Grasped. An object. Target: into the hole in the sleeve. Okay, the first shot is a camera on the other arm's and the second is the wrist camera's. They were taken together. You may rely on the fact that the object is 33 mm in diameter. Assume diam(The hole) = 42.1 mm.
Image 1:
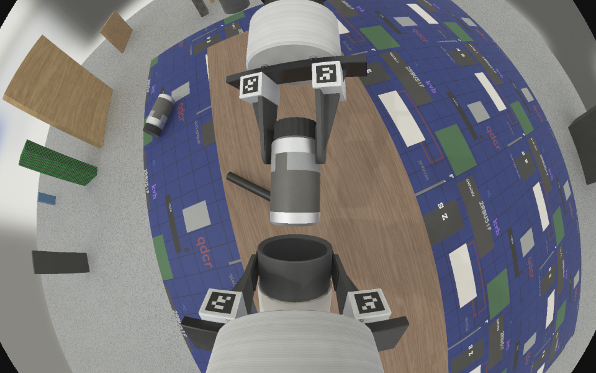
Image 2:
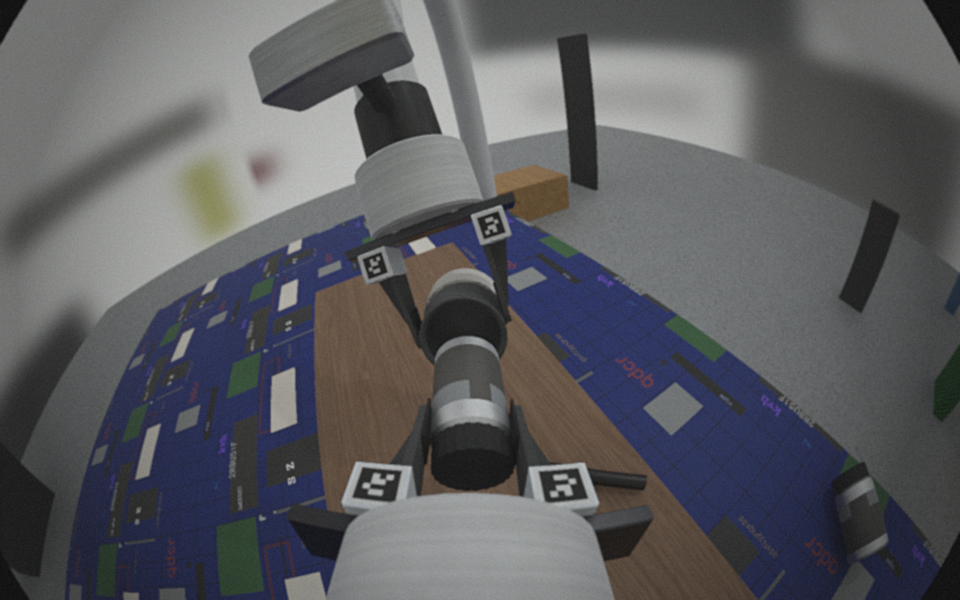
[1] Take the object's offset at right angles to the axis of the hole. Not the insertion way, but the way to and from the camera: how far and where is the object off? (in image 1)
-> 6.2 mm too far from the camera
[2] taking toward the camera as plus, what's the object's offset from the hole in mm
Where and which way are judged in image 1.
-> -6.2 mm
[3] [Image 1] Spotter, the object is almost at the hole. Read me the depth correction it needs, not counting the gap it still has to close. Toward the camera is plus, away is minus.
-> +6.2 mm
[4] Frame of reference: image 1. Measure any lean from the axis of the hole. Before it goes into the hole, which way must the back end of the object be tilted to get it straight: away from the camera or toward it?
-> The back end must be tilted 10° toward the camera.
